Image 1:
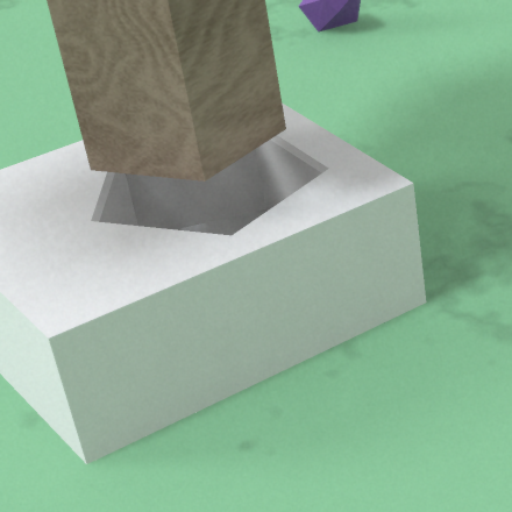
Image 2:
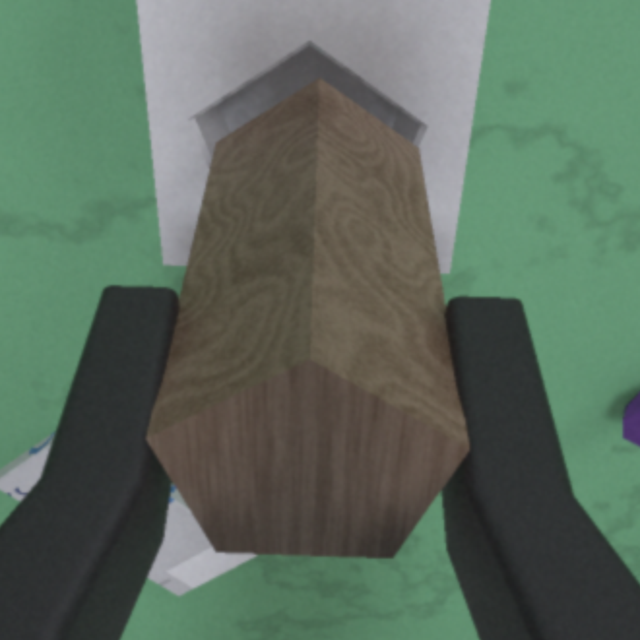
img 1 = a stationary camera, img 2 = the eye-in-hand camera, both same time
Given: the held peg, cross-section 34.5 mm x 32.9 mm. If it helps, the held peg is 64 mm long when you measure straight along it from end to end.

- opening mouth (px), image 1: (204, 176)
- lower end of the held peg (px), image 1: (184, 135)
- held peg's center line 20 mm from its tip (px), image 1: (161, 29)
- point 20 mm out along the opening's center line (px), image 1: (183, 74)
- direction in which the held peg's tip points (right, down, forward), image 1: [0.03, 0.78, 0.62]
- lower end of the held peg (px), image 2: (316, 173)
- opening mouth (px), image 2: (307, 156)
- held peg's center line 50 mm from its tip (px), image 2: (309, 386)
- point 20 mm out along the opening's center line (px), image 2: (304, 219)
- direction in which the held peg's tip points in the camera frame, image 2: [0.02, -0.57, 0.82]
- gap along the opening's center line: 8.1 mm
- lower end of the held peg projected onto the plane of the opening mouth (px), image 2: (317, 149)
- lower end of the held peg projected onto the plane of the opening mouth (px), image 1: (192, 175)
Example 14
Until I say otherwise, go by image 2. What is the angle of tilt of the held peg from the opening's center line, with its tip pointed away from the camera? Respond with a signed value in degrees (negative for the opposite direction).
0.0
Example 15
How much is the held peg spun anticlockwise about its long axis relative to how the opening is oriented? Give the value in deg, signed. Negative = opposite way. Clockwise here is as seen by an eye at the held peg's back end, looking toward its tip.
0.0
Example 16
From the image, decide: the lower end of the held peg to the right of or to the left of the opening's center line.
right
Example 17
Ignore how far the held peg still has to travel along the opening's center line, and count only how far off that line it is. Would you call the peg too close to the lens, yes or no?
Yes
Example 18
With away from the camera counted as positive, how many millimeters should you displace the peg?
1.5 mm
